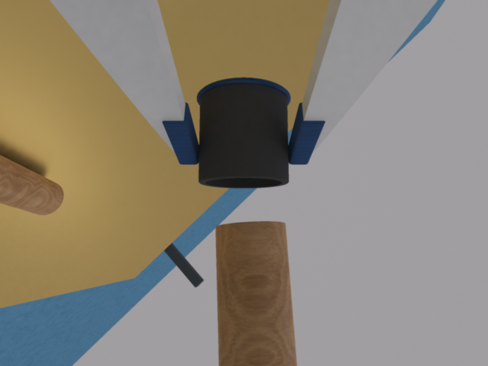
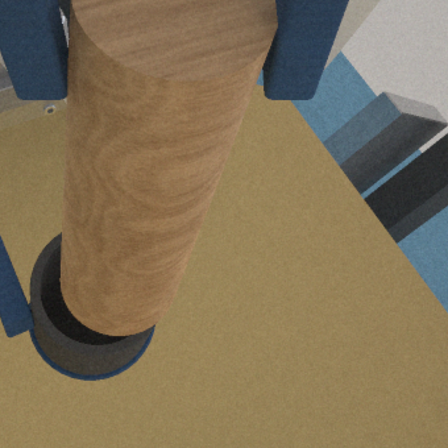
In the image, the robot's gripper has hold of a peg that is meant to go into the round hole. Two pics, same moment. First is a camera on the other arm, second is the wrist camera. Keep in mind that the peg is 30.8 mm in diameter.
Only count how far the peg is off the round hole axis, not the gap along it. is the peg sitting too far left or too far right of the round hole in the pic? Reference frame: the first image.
too far right
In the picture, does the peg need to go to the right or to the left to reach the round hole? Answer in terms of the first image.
It needs to go to the left.
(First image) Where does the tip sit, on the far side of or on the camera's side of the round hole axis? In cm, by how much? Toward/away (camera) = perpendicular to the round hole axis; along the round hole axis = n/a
0.41 cm to the far side
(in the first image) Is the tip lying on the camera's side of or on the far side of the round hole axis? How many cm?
0.41 cm to the far side
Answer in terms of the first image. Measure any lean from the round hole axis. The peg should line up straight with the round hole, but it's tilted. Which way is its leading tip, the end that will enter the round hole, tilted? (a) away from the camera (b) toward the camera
a
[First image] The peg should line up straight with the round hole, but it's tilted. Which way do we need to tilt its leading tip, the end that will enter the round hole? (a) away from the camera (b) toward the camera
b
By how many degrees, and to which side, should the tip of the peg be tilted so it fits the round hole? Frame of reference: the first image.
2.8° to the right
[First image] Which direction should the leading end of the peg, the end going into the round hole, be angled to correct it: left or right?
right
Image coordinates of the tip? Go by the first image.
(250,225)
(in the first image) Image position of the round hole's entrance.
(243,183)
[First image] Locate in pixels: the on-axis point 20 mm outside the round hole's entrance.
(243,230)
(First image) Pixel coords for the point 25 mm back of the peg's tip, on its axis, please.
(253,285)
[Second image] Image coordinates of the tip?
(119,278)
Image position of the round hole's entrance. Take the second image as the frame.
(99,285)
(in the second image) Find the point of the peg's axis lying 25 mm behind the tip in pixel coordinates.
(127,239)
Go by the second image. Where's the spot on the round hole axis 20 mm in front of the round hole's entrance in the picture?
(103,267)
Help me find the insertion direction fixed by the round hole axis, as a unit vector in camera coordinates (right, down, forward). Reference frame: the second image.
[-0.17, 0.43, 0.89]
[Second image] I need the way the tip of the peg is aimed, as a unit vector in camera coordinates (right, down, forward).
[-0.16, 0.53, 0.83]
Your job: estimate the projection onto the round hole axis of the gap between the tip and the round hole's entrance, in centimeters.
1.82
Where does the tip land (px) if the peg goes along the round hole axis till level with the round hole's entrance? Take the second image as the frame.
(114,295)
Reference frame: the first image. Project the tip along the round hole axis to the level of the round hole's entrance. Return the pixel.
(250,184)
